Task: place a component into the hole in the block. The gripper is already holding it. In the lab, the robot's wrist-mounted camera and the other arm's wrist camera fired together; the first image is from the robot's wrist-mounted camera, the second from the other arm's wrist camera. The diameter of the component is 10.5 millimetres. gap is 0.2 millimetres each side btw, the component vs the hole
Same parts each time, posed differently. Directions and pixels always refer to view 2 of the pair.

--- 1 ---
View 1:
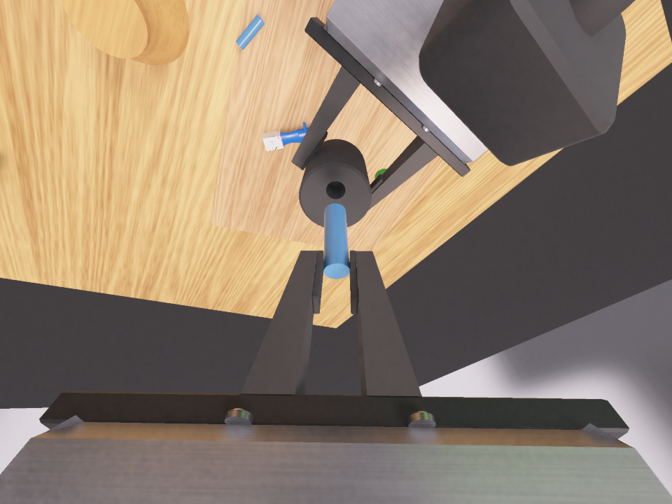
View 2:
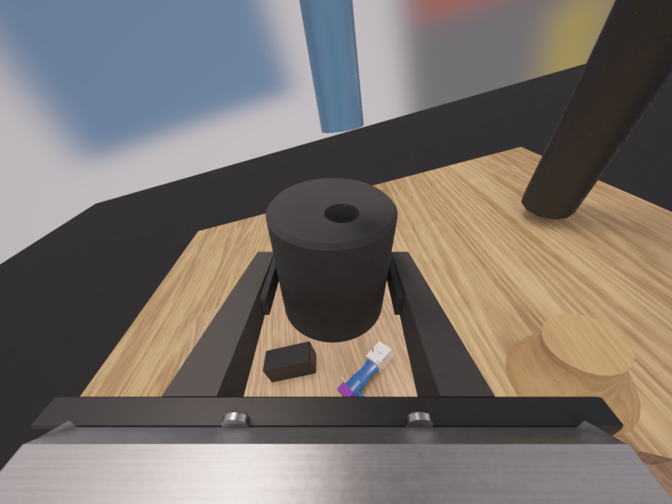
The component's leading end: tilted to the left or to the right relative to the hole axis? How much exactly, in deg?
9° right
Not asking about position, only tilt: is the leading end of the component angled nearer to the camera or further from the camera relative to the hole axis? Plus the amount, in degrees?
8° nearer

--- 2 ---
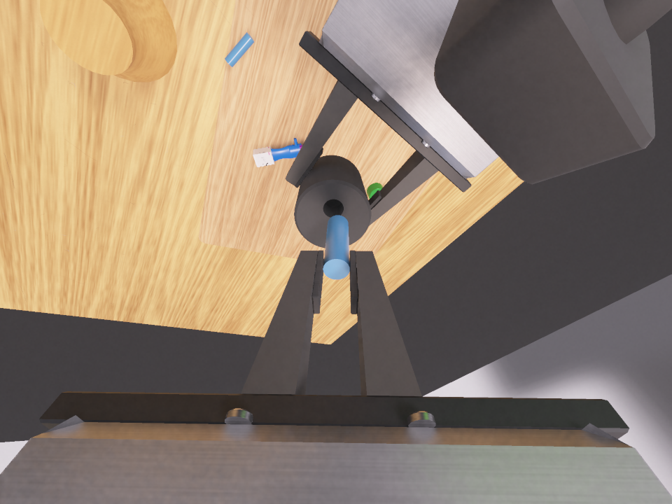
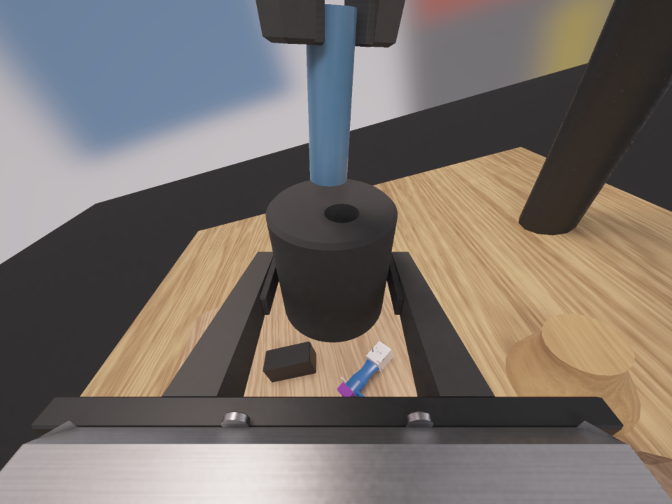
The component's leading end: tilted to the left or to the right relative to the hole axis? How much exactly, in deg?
2° left
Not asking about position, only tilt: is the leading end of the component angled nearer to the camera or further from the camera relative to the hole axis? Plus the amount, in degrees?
2° nearer

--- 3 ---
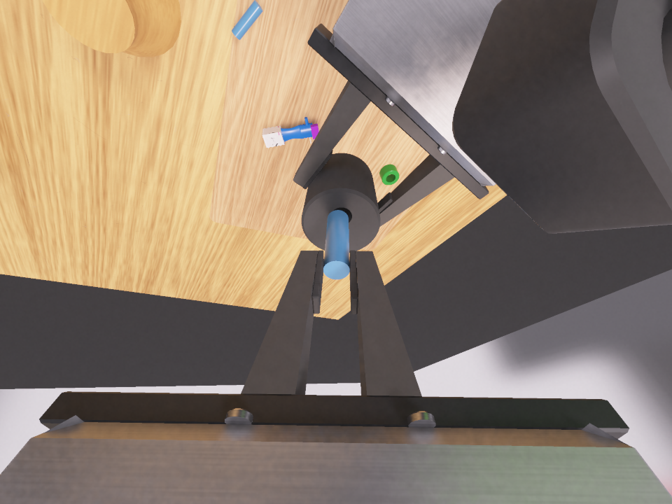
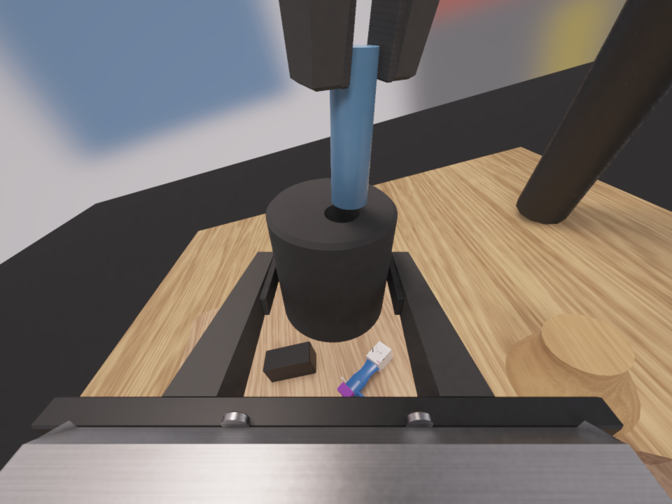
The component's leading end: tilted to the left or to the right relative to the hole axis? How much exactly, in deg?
0°
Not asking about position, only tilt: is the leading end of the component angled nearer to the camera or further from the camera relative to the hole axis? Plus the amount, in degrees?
0°

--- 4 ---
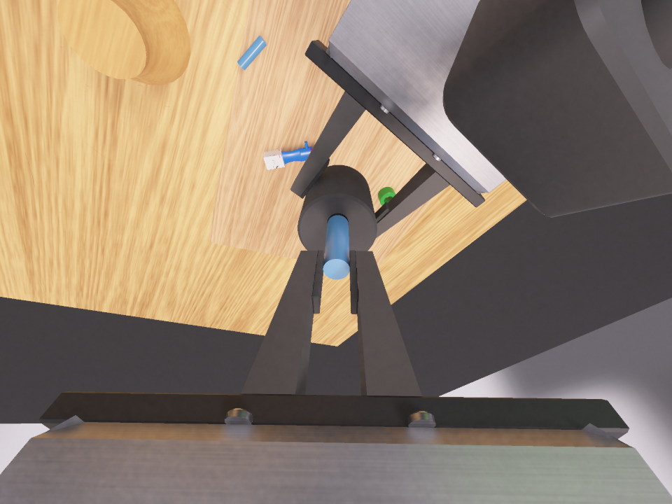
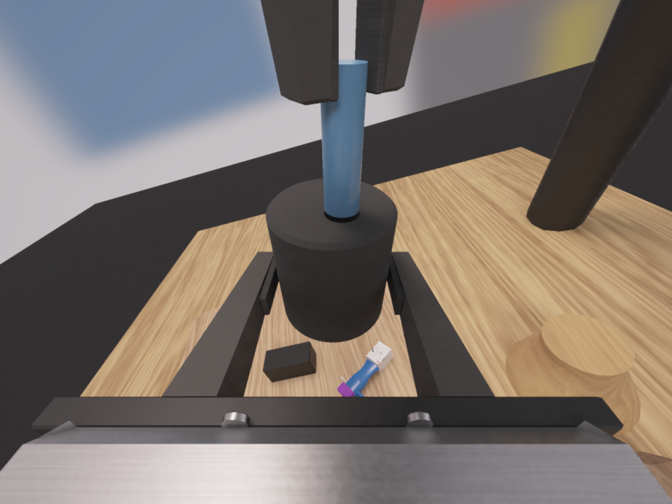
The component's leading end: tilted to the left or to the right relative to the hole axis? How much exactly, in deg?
0°
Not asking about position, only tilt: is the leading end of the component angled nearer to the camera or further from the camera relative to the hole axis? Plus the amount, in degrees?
0°

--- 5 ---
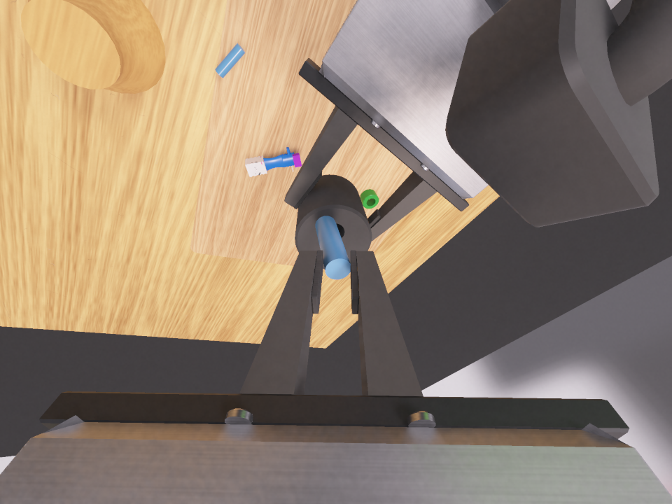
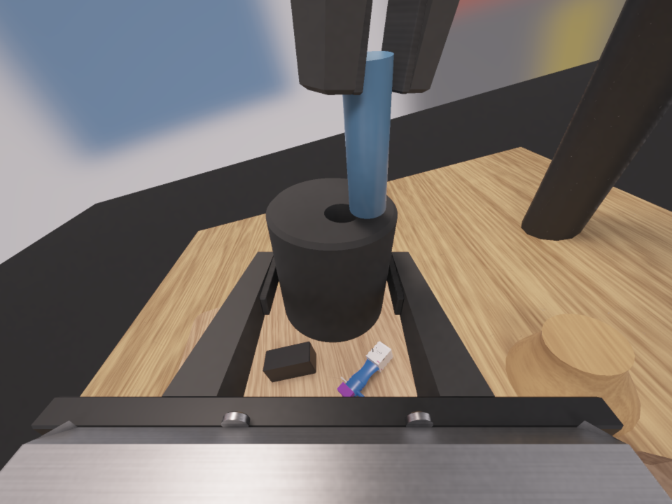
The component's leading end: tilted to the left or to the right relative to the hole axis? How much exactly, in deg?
4° right
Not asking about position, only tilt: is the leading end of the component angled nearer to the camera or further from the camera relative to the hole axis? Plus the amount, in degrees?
4° further

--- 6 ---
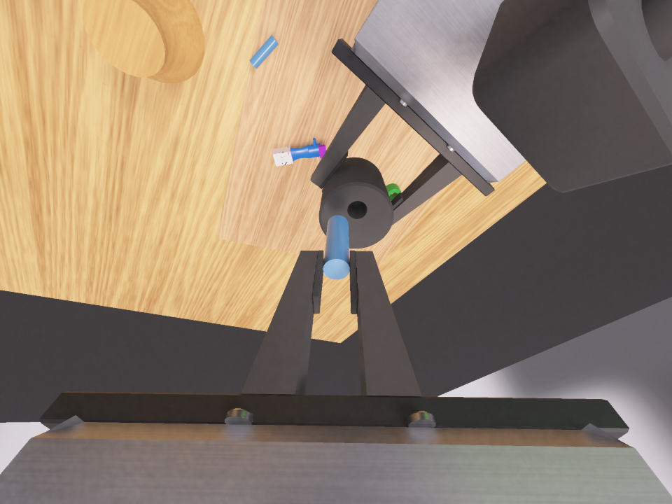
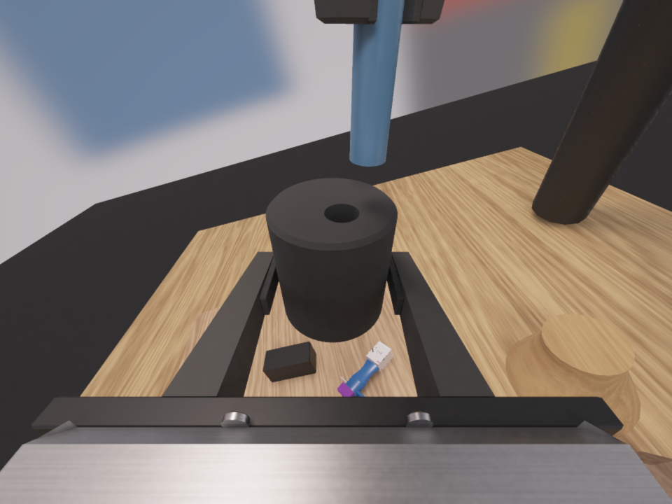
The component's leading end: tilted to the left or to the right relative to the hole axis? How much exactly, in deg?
0°
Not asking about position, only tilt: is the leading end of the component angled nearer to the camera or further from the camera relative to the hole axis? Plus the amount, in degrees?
0°
